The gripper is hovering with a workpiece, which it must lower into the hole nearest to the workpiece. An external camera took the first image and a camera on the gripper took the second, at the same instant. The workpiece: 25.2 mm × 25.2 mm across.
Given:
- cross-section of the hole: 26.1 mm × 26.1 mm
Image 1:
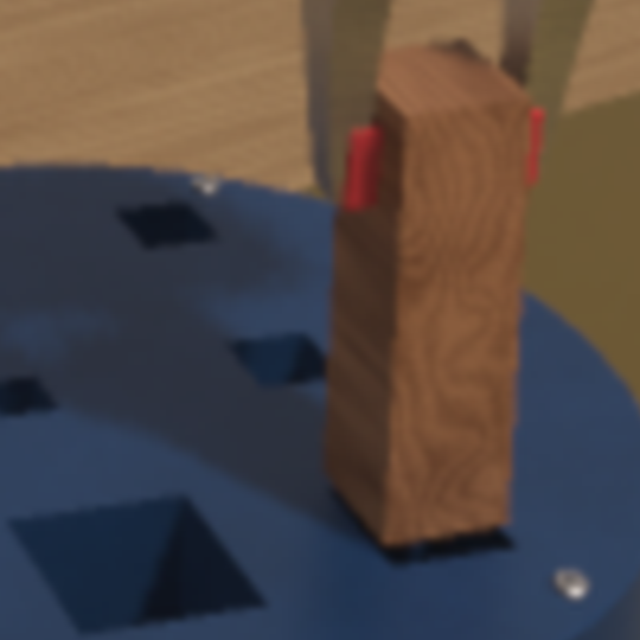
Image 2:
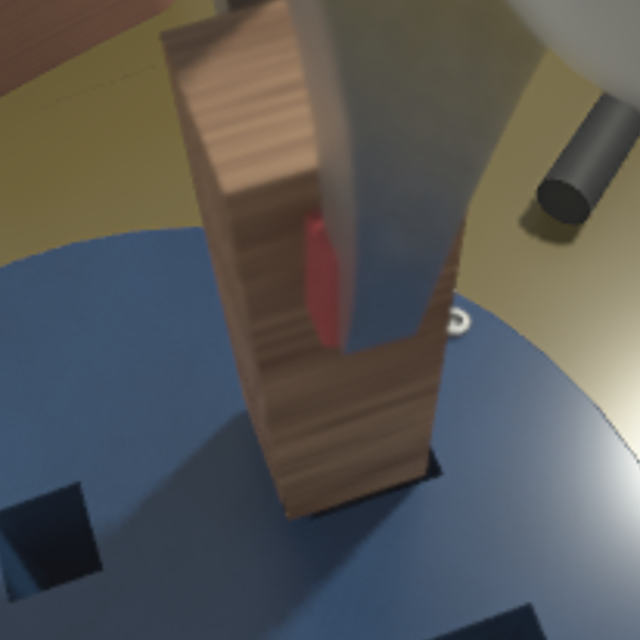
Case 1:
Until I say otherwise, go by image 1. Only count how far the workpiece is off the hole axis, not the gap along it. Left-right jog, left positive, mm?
-1.6 mm

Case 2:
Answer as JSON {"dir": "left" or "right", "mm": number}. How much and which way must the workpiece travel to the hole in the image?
{"dir": "right", "mm": 1.6}

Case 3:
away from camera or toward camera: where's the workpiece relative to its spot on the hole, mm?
away from camera, 2.7 mm

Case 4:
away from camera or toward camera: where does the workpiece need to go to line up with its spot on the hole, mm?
toward camera, 2.7 mm

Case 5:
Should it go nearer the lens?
Yes
